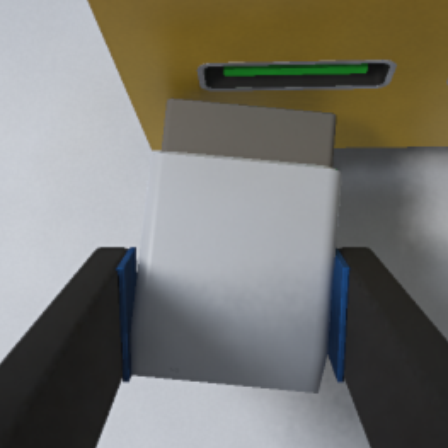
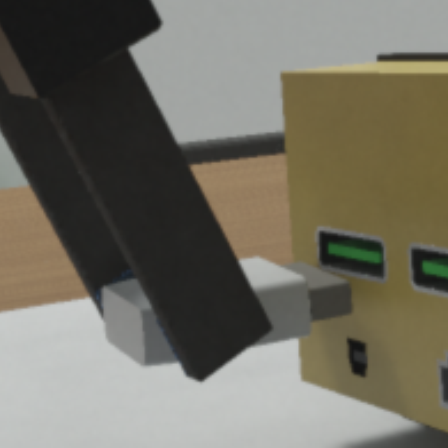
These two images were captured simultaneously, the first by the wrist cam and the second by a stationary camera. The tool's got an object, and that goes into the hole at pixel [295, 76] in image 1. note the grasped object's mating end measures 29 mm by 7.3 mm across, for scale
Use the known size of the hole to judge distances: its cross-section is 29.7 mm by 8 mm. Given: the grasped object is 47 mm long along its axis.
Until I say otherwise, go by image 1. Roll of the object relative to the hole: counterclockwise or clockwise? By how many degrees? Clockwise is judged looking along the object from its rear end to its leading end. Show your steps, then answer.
Across its leading end, its midline runs from (168, 105) to (334, 120)
Matched to the hole, that would run from (168, 106) to (335, 119)
So it's rolled about 2° clockwise
Answer: clockwise, 2°
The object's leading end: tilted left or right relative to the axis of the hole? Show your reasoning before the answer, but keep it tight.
Leading end at (251, 113)
30 mm back along its center line: (234, 283)
If it were straight, that would be at (252, 283)
The difference has a component of 17.4 px left
At about 5.94 px/mm, that's 17.4 / 5.94 = 2.9 mm
Its rear end leans asin(2.9 / 30) = 6° that way, so its leading end points right
Answer: right
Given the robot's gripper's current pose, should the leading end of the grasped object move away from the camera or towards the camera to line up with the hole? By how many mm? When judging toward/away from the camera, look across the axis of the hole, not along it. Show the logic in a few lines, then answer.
Image 1: leading end at (251, 113), hole at (295, 76)
Image 2: leading end at (325, 286), hole at (350, 253)
Let g be the gap along the axis, d the offset away from image 1's camera, and s the offset to the right in image 1
s ≈ -7.4 mm
In image 1 it looks 5.8 mm out along the axis: 0.9 g + 0.44 d + 0.02 s = 5.8
In image 2 it looks 6.3 mm across the axis (down is positive): 0.99 d + 0.15 s = 6.3
Solving: g = 2.9 mm, d = 7.5 mm
Answer: towards, 7.5 mm
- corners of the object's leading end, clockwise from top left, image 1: (166, 97), (337, 112), (331, 128), (170, 113)
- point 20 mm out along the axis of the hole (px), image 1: (296, 195)
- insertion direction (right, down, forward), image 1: [0.00, -0.99, 0.14]
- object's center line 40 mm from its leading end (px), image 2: (154, 319)
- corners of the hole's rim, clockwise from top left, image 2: (317, 229), (383, 241), (385, 279), (320, 264)
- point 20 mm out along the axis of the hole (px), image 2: (270, 267)
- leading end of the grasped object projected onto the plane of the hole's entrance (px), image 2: (337, 284)
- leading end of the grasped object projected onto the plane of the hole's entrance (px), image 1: (251, 97)
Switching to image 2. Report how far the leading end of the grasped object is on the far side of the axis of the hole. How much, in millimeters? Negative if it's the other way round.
8.6
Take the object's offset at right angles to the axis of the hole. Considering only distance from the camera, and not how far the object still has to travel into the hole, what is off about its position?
It is too far from the camera
